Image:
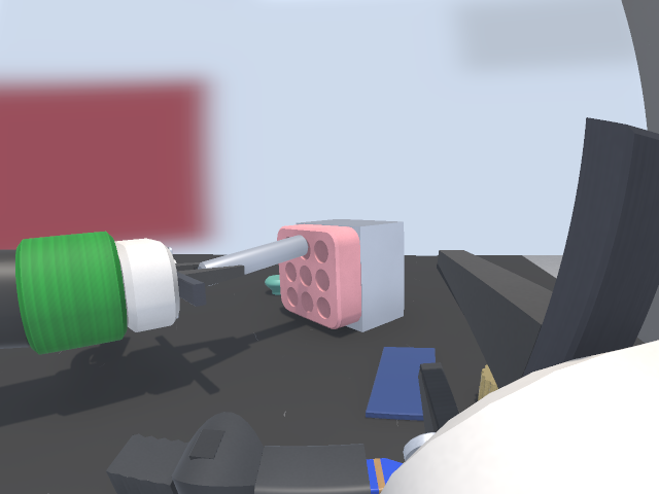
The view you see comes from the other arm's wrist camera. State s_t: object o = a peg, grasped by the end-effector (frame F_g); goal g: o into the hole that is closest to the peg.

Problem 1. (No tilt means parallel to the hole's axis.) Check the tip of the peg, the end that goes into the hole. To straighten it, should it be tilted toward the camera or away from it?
Toward the camera

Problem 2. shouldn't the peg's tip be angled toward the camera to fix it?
yes

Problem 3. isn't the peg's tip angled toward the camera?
no

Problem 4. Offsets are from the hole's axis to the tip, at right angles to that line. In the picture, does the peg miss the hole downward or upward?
It misses upward in the picture.

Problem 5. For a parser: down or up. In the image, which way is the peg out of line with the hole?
up

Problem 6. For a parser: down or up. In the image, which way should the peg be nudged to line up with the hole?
down

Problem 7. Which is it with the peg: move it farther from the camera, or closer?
Move it farther from the camera, 4 mm.

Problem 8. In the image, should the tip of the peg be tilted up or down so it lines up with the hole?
down

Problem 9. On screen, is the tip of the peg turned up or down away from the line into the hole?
up
